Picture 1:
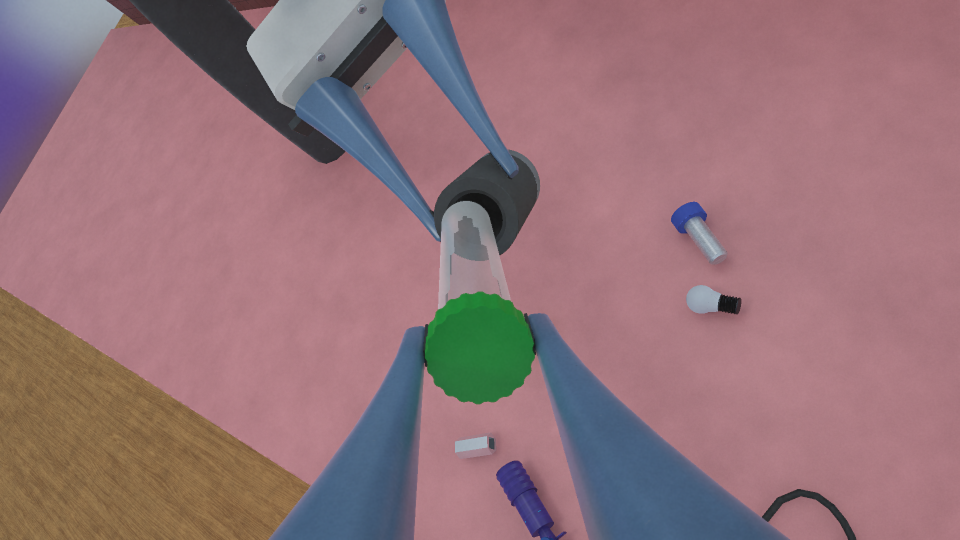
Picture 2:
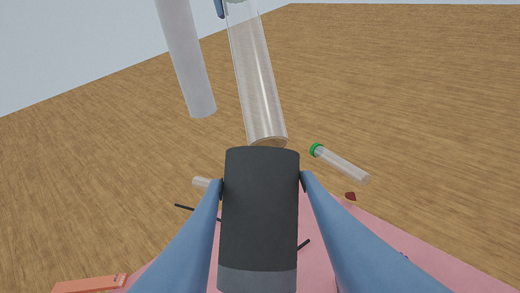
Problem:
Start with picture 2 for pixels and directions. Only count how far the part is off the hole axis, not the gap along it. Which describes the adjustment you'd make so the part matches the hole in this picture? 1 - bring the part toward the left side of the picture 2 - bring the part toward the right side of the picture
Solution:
1

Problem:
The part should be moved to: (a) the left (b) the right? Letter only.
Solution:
a

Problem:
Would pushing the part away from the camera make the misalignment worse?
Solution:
No

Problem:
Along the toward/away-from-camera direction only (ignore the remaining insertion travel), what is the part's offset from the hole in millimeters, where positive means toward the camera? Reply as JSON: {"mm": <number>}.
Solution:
{"mm": 1.7}

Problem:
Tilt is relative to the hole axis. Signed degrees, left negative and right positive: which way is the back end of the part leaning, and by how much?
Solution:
-13°

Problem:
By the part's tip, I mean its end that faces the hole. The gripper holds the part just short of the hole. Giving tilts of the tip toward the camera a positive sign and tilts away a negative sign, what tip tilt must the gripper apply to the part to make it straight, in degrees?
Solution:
-10°

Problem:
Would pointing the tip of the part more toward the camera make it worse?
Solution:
Yes

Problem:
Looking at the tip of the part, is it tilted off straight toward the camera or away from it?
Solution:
Toward
